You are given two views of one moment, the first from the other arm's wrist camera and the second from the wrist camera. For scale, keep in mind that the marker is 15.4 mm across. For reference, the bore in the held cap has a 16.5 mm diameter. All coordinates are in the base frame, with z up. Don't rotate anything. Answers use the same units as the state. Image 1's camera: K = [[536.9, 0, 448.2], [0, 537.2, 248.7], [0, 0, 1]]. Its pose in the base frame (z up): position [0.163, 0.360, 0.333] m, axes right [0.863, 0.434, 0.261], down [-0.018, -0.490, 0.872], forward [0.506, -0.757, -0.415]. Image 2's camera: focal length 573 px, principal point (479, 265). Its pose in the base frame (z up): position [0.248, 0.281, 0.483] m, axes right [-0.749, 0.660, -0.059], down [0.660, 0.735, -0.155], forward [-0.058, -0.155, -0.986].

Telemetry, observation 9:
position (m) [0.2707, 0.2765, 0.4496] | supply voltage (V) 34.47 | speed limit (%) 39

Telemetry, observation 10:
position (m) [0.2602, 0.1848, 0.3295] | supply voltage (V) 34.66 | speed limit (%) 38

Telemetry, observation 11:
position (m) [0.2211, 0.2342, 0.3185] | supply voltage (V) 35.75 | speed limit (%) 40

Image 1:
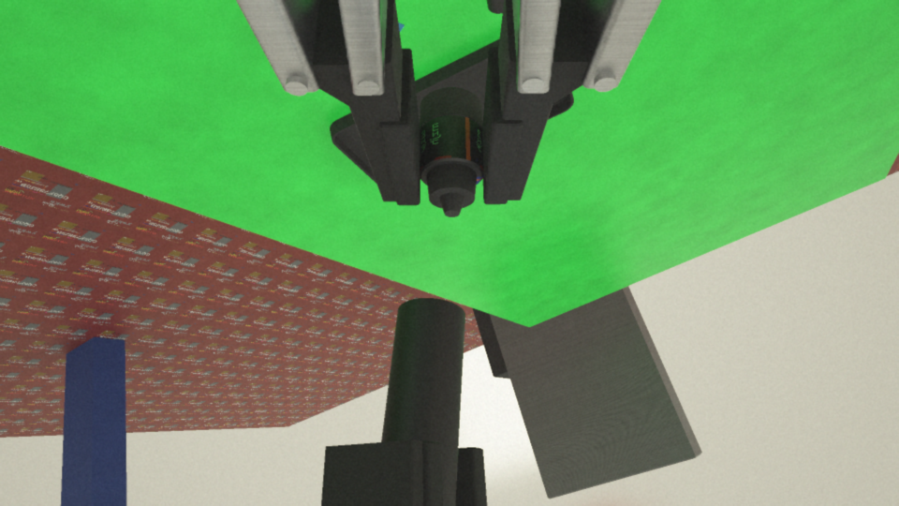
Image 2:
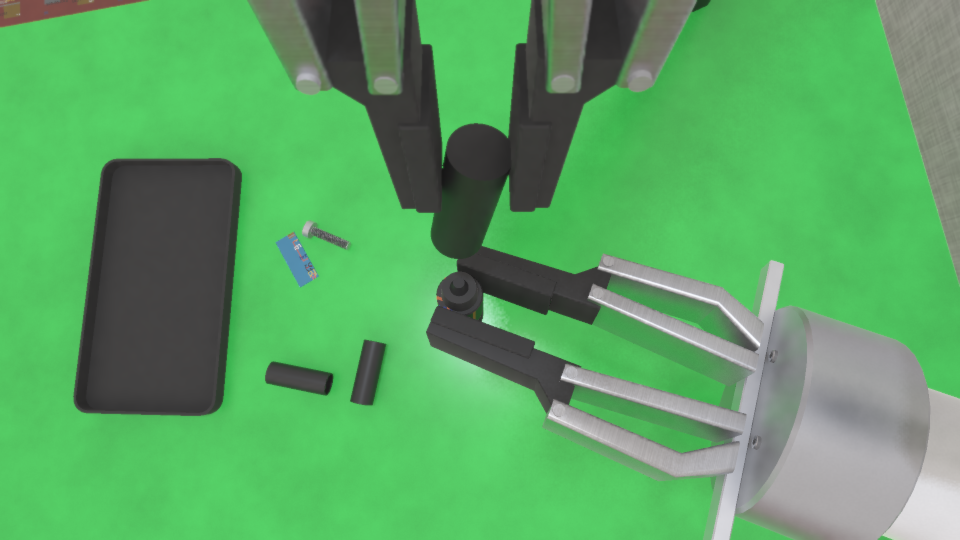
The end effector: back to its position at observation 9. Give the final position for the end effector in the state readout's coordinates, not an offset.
[0.2707, 0.2765, 0.4496]

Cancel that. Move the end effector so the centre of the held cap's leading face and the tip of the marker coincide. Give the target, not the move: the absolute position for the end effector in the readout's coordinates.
[0.2314, 0.2431, 0.2915]
